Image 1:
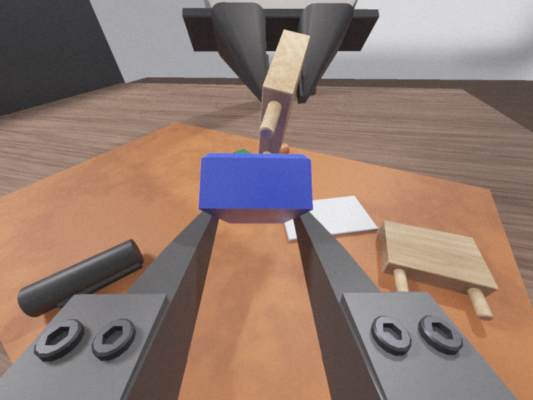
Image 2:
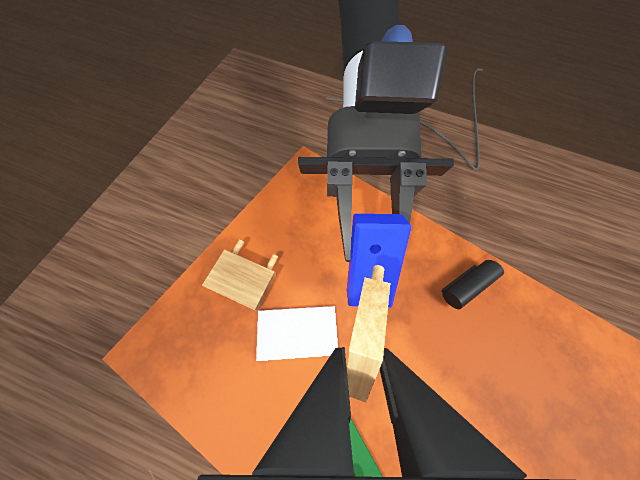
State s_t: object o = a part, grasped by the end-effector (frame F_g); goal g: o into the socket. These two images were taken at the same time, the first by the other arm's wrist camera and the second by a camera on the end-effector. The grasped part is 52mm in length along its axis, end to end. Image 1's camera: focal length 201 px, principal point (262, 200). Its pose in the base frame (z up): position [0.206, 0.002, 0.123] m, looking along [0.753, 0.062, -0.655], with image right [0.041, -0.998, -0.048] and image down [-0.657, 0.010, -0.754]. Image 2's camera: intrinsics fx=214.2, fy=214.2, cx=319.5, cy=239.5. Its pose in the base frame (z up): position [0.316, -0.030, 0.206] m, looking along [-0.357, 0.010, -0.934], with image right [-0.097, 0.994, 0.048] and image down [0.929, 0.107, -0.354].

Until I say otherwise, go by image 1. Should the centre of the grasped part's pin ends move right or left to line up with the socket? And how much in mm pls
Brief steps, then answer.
Leading end at (263, 158), socket at (263, 181)
Gap along the axis ≈ 12.4 mm
Pushed straight in, it lands at (263, 183)
Its miss has a component of 0.2 px left
Scale that way ≈ 2.13 px/mm
Offset = 0.2 / 2.13 = 0.1 mm
Answer: right, 0.1 mm
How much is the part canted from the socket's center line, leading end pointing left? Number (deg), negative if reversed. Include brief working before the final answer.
Leading end at (263, 158)
50 mm back along its center line: (286, 85)
If it were straight, that would be at (263, 68)
The difference has a component of 24.1 px right
At about 1.82 px/mm, that's 24.1 / 1.82 = 13.2 mm
Its tail end leans asin(13.2 / 50) = 15° that way, so its leading end points left
Answer: 15
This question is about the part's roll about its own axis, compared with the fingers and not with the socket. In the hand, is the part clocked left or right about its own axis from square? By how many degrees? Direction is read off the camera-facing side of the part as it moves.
right, 2°
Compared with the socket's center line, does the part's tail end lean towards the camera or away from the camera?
away
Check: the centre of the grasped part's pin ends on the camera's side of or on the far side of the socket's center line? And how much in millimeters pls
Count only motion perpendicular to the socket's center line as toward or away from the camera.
far side, 2.6 mm
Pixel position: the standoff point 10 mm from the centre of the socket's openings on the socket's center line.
(263, 161)
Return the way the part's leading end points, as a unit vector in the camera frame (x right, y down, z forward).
[-0.27, 0.90, -0.34]
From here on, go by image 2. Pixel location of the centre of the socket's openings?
(371, 272)
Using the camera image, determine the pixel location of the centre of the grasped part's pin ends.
(374, 288)
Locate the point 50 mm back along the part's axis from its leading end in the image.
(359, 376)
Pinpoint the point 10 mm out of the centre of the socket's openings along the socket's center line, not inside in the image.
(374, 283)
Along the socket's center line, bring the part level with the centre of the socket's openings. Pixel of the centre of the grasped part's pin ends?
(371, 275)
